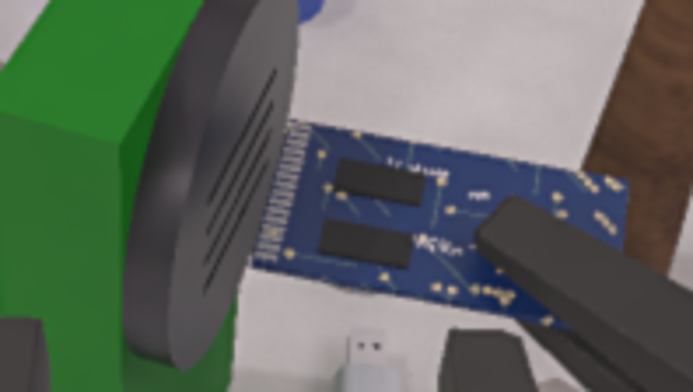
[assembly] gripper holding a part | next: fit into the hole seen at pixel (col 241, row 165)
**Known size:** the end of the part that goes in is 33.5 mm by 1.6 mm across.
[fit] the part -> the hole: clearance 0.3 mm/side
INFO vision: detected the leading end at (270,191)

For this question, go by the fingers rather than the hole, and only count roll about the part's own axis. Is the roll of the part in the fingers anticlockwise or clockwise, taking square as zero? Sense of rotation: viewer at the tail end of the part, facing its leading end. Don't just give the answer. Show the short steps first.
Across its leading end, its midline runs from (250,265) to (289,121)
Square in the fingers, that would run from (249,279) to (290,106)
So it's rolled about 14° clockwise
So: clockwise

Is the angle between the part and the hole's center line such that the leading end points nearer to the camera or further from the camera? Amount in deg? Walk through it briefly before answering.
If it were straight, the part would be seen about 80° from end-on
It's seen about 84° from end-on
Its tail end leans 84 - 80 = 4° further from the camera, so its leading end points nearer to the camera
So: nearer, 4 degrees

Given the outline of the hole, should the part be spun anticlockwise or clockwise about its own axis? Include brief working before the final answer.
Across its leading end, its midline runs from (250,265) to (289,121)
Matched to the hole, that would run from (250,261) to (289,125)
So it's rolled about 3° anticlockwise
So: clockwise

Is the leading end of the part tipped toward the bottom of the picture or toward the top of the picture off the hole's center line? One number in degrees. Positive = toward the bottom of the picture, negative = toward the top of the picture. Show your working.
Leading end at (270,191)
30 mm back along its center line: (448,224)
If it were straight, that would be at (444,239)
The difference has a component of 15.8 px toward the top of the picture
At about 6.13 px/mm, that's 15.8 / 6.13 = 2.6 mm
Its tail end leans asin(2.6 / 30) = 5° that way, so its leading end points toward the bottom of the picture
So: 5

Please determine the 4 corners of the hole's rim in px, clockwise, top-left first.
(273,97), (272,106), (206,238), (207,229)

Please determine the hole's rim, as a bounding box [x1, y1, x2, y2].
[206, 97, 273, 238]

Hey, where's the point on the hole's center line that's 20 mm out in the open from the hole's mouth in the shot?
(357,197)

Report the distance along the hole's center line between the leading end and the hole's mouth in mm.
5.3 mm

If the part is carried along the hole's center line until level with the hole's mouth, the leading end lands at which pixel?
(240,182)

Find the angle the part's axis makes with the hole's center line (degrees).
7 degrees
